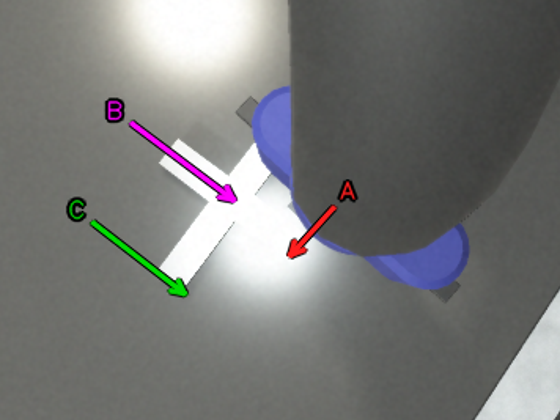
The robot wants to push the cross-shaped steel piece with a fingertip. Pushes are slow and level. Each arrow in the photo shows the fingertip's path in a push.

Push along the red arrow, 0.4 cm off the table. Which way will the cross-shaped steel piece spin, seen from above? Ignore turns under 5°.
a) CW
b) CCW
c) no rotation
a
